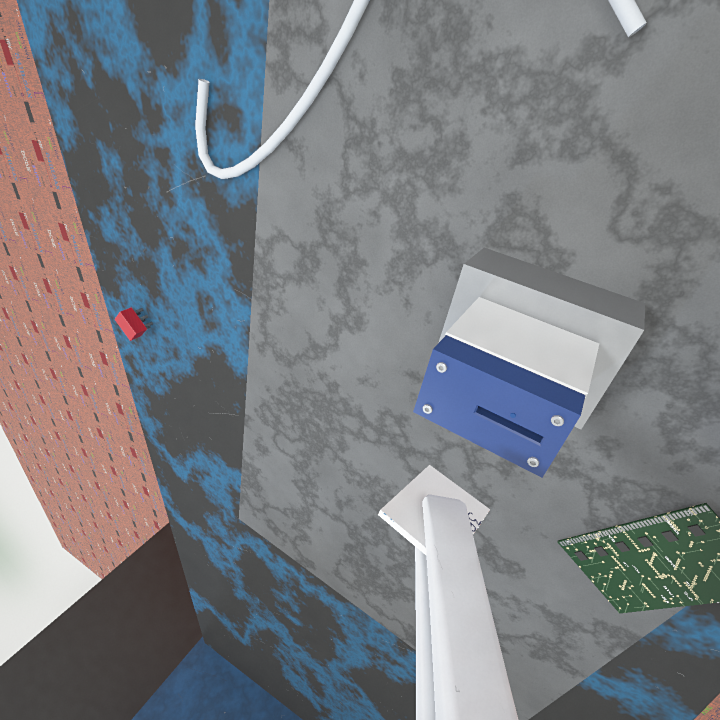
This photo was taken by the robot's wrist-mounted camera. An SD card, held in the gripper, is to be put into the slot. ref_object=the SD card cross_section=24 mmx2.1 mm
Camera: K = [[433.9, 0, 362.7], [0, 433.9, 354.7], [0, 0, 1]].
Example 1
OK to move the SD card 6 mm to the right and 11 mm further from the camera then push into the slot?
Not yet. That move goes the wrong way. Tilt the SD card's tail end 7.7° to the right and 10.4° further from the camera, pivoting on its leading end. Twist it 3.3° anticlockwise, as seen from its tail end. Move the SD card 6 mm to the right and 11 mm nearer to the camera. Then slide it straight in.
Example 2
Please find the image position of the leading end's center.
[457, 488]
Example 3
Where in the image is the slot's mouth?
[508, 425]
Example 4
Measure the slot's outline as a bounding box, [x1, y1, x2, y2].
[475, 406, 543, 444]
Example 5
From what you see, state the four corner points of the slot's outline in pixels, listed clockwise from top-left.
[477, 406], [543, 437], [539, 444], [475, 412]
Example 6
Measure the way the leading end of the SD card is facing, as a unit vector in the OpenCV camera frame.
[0.57, -0.21, 0.79]
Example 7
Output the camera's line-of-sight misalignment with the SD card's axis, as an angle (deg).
37.3°
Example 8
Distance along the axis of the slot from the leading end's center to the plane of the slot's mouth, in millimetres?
30 mm
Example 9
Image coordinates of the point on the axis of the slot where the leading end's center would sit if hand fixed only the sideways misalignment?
[484, 476]
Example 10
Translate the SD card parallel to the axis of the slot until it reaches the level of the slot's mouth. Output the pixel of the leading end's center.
[484, 437]
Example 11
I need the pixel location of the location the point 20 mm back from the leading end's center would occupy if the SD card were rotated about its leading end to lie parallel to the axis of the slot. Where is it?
[435, 531]
